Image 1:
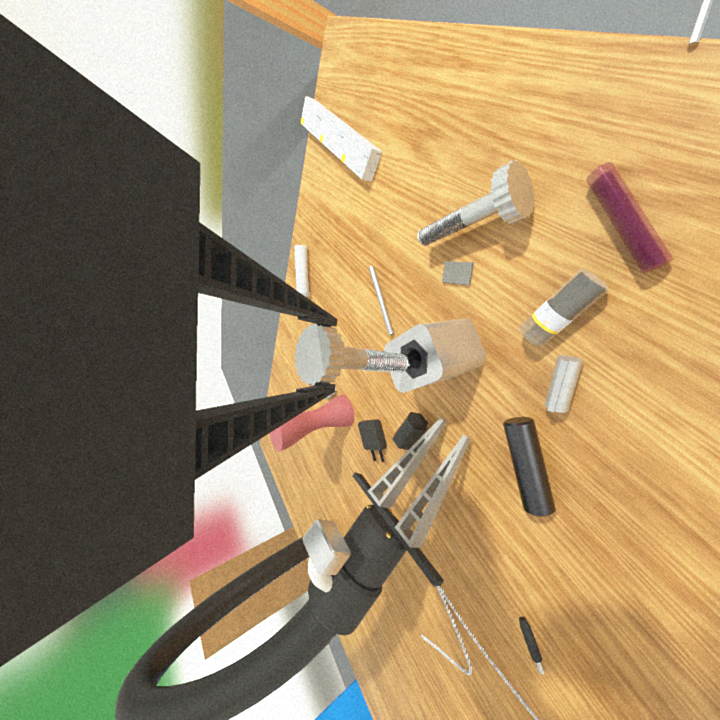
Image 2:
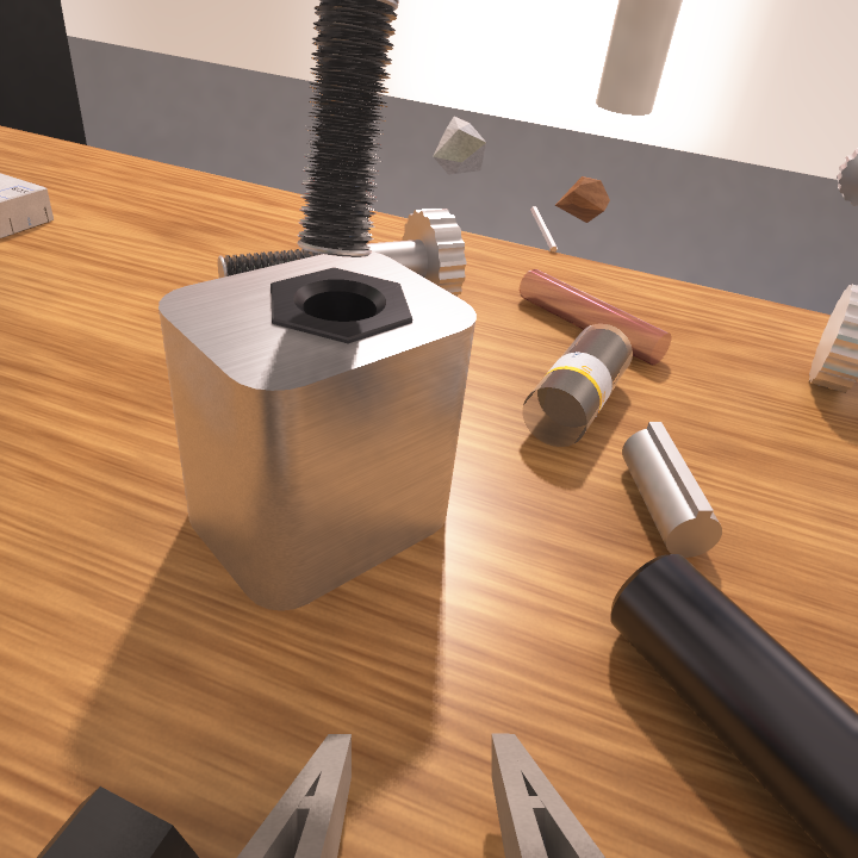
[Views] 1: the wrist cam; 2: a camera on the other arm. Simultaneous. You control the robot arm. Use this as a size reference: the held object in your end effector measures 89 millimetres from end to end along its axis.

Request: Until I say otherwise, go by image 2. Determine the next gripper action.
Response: Swing the held object's tail end 4.2° left and 14.9° closer to the camera, pivoting on its tip. Move the held object 1.5 mm right and 1.6 mm farther from the camera. Then slide it straight in.
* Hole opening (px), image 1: (412, 359)
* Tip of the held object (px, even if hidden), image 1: (401, 363)
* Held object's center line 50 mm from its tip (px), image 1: (357, 358)
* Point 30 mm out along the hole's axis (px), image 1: (386, 365)
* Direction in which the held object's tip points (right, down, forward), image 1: [0.72, 0.07, 0.69]
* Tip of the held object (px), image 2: (334, 250)
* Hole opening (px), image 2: (340, 299)
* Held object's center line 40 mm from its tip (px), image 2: (353, 36)
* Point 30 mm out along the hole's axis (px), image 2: (343, 161)
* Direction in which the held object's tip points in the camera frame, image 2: [-0.14, 0.92, 0.36]
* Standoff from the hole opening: 12.1 mm
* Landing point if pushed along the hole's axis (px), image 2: (333, 302)
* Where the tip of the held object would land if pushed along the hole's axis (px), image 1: (411, 360)
